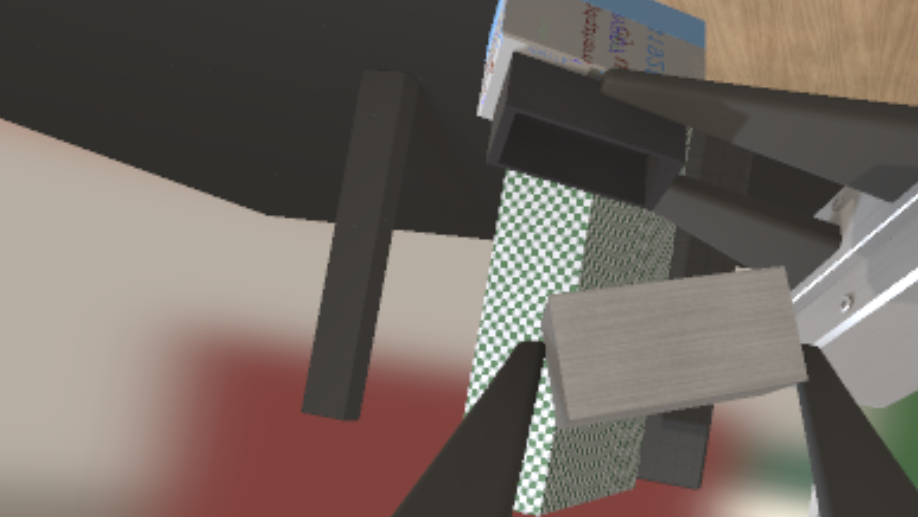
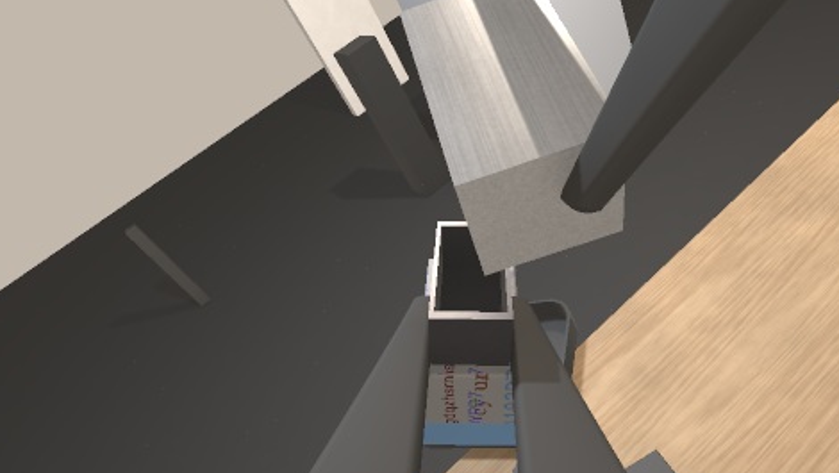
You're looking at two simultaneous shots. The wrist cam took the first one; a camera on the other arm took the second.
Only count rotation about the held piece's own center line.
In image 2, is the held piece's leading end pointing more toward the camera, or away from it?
away

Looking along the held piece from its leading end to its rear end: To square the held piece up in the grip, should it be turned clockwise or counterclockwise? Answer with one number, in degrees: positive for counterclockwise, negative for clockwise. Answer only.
-13.4

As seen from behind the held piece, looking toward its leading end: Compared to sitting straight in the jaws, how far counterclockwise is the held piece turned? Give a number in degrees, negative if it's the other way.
-13.4

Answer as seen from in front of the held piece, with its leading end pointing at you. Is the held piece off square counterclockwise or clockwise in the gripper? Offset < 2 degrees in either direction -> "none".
counterclockwise
